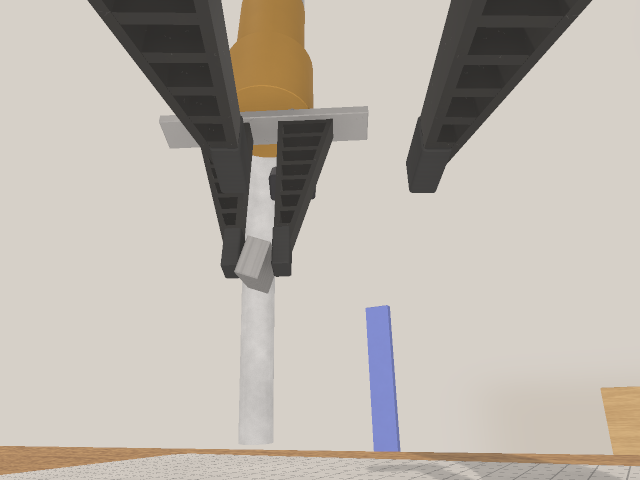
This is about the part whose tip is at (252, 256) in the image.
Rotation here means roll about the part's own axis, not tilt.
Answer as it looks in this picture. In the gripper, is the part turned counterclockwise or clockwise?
clockwise
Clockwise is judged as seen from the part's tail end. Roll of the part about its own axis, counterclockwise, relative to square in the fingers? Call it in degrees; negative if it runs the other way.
19.3
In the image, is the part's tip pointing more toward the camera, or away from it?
toward
